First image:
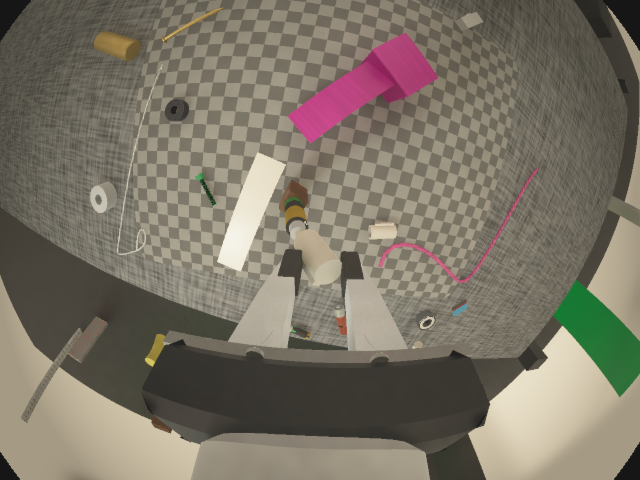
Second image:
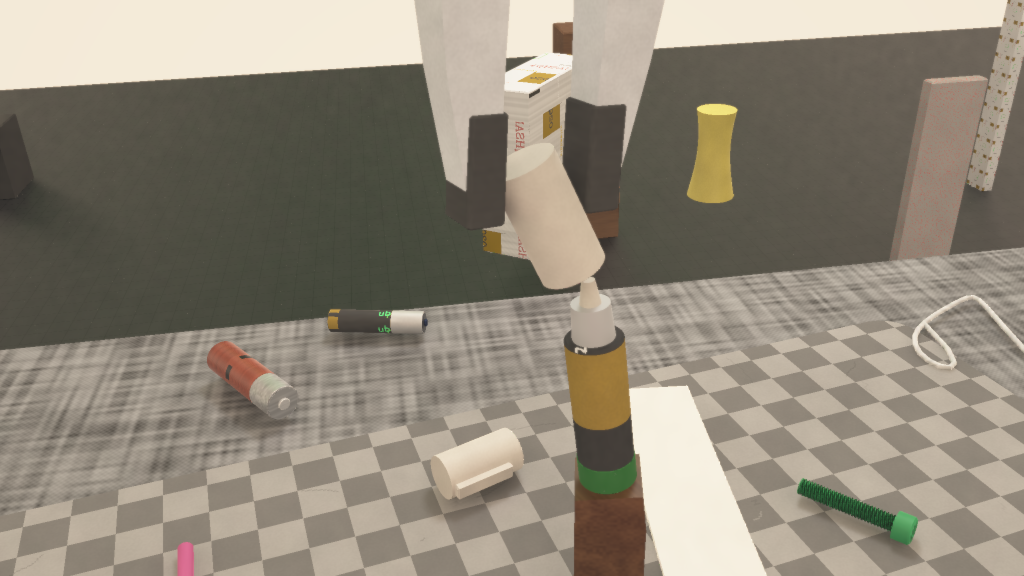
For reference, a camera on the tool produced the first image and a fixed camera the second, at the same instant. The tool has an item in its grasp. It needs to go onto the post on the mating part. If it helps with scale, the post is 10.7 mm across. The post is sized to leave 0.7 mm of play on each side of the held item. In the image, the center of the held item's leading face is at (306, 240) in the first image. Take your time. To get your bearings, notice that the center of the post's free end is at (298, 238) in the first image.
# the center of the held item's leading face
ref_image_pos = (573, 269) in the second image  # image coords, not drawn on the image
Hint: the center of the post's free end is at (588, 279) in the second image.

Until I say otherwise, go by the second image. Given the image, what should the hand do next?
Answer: Tilt the item's tail end 18 deg right and 2 deg to the far side, pivoting on its leading end. Shift the item 3 mm right and 3 mm to the far side. Then slide it straight on.
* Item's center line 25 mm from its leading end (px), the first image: (325, 267)
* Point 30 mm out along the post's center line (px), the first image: (303, 267)
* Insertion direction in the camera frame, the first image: [-0.14, -0.49, 0.86]
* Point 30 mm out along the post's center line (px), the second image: (575, 158)
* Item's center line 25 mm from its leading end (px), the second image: (528, 177)
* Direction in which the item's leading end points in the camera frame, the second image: [0.43, 0.79, 0.44]
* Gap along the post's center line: 4 mm
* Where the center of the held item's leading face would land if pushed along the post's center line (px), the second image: (575, 286)
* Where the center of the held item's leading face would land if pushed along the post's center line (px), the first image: (305, 237)
